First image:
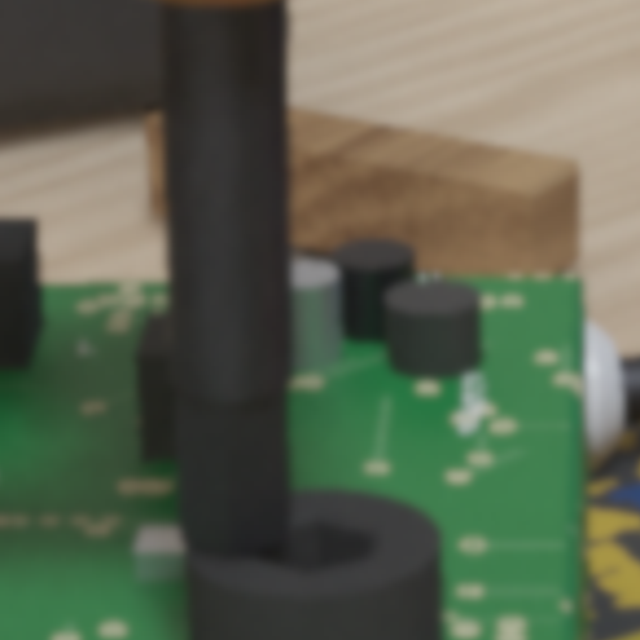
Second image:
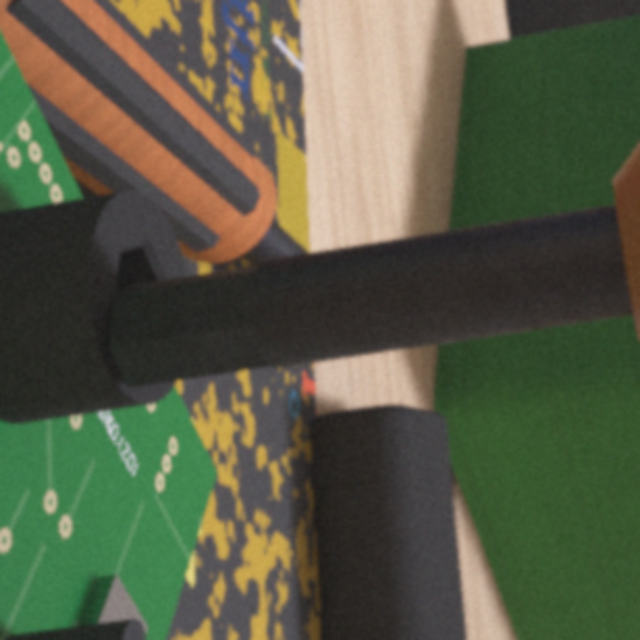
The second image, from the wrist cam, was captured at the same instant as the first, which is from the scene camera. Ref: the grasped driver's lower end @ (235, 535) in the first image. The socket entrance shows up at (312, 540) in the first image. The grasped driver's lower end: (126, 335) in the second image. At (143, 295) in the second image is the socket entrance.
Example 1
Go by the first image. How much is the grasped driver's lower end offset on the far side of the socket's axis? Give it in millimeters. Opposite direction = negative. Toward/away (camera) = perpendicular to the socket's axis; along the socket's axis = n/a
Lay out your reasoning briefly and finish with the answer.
The first image: tip at (235, 535), socket at (312, 540)
The second image: tip at (126, 335), socket at (143, 295)
Let g be the gap along the axis, d the offset away from the first image's camera, and s the offset to the right in the first image
s ≈ -4.4 mm
In the first image it looks 0.5 mm out along the axis: 0.91 g + 0.42 d = 0.5
In the second image it looks 2.5 mm across the axis (down is positive): -0.74 d - 0.67 s = 2.5
Solving: g = 0.3 mm, d = 0.6 mm
Answer: 0.6

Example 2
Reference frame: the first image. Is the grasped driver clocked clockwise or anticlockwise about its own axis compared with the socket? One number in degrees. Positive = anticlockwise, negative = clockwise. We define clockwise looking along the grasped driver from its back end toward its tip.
0

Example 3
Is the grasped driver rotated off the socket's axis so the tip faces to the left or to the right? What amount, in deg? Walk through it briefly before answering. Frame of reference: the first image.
Tip at (235, 535)
30 mm back along its center line: (223, 38)
If it were straight, that would be at (209, 33)
The difference has a component of 13.7 px to the right
At about 18.29 px/mm, that's 13.7 / 18.29 = 0.7 mm
Its back end leans asin(0.7 / 30) = 1° that way, so its tip points to the left
Answer: 1° left

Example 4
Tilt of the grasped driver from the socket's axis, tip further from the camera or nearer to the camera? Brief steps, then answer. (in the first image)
Tip at (235, 535)
30 mm back along its center line: (223, 38)
If it were straight, that would be at (209, 33)
The difference has a component of 4.7 px nearer to the camera
At about 5.58 px/mm, that's 4.7 / 5.58 = 0.8 mm
Its back end leans asin(0.8 / 30) = 2° that way, so its tip points further from the camera
Answer: Further
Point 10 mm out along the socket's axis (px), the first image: (305, 378)
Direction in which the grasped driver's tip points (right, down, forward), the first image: [0.04, 0.92, 0.40]
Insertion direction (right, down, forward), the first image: [0.06, 0.93, 0.37]
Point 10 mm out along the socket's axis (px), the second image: (280, 273)
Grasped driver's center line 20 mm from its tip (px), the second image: (419, 290)
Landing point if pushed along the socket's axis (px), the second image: (122, 336)
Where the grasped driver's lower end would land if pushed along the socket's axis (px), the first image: (236, 539)
